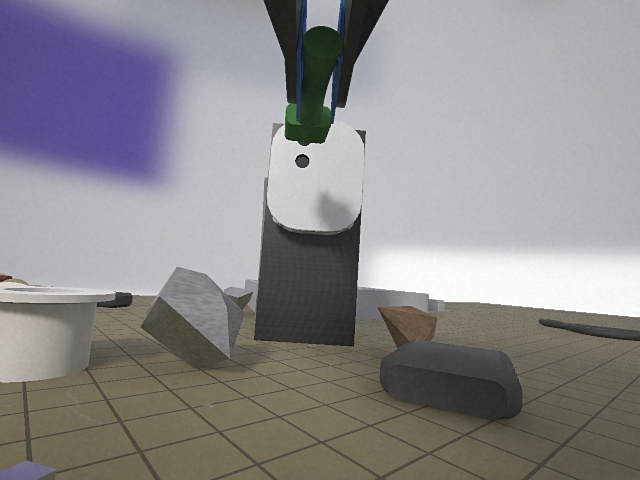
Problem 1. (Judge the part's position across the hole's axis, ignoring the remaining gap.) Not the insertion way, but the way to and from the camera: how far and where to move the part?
1.0 mm farther from the camera

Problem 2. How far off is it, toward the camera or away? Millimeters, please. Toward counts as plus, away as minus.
+1.0 mm

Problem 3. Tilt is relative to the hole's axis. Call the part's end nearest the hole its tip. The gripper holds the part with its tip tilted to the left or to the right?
The tip is tilted to the left.

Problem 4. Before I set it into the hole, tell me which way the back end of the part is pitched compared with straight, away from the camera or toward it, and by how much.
Toward the camera by 4°

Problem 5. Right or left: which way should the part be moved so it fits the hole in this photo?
left

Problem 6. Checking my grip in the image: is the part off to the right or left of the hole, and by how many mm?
Right, 0.7 mm

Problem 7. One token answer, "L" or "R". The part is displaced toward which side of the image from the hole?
R
